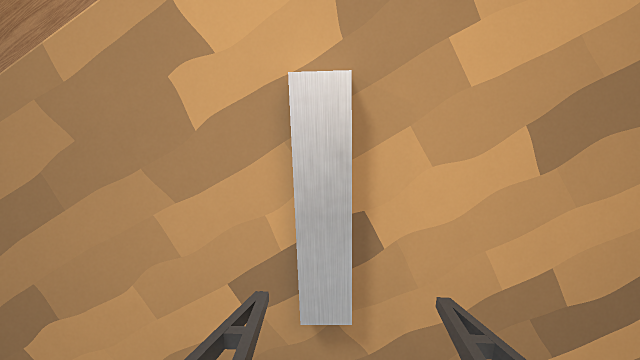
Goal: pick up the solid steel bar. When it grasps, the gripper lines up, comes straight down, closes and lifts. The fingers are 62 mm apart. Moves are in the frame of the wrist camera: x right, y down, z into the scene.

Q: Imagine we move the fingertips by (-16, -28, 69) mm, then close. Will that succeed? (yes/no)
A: yes

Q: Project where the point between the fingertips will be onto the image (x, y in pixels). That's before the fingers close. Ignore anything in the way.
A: (313, 206)

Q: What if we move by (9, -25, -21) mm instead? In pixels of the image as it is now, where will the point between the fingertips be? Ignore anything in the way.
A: (387, 242)

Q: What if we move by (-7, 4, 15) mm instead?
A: (331, 295)

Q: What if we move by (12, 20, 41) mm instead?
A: (366, 306)

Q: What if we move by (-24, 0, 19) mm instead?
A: (290, 281)

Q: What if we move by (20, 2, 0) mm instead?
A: (405, 304)

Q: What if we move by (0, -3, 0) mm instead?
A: (351, 289)

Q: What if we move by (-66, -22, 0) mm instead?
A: (172, 240)
